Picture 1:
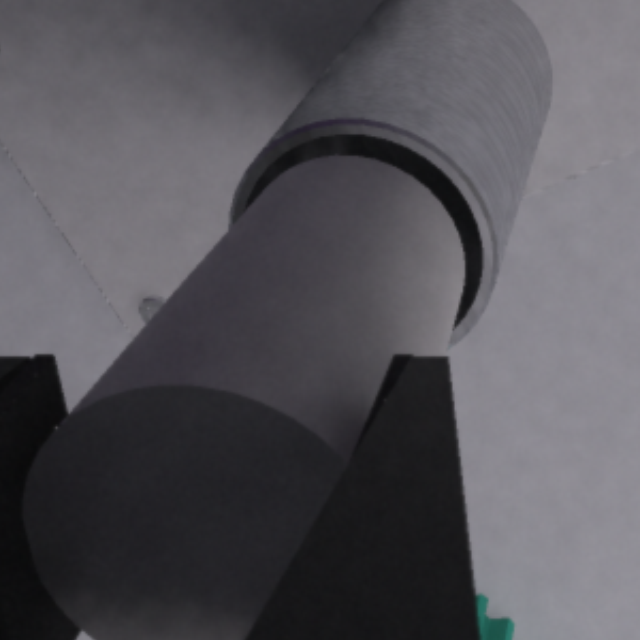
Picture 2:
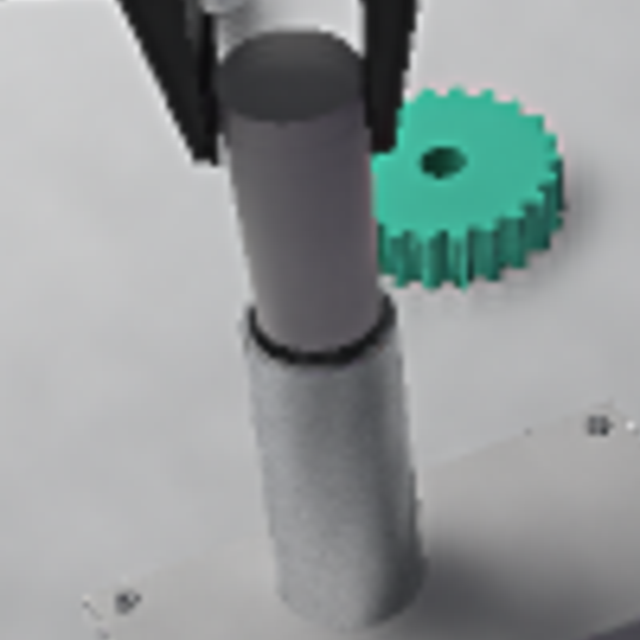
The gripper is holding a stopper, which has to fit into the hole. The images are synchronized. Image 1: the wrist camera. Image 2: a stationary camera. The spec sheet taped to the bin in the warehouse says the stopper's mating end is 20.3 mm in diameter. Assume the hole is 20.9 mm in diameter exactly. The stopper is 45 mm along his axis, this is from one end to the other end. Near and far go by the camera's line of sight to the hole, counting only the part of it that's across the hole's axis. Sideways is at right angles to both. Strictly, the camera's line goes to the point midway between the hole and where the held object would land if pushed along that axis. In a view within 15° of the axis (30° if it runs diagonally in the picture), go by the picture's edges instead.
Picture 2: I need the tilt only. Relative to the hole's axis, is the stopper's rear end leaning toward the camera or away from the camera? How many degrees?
0°

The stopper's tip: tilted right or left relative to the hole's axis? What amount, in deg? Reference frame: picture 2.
0°
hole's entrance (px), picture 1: [362, 251]
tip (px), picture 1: [355, 261]
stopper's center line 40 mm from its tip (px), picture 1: [227, 501]
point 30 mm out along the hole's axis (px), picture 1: [278, 411]
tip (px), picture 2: [318, 308]
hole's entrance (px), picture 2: [318, 319]
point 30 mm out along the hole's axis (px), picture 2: [299, 167]
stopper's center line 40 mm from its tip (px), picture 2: [292, 102]
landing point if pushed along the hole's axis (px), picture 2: [320, 319]
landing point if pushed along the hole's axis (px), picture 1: [360, 251]
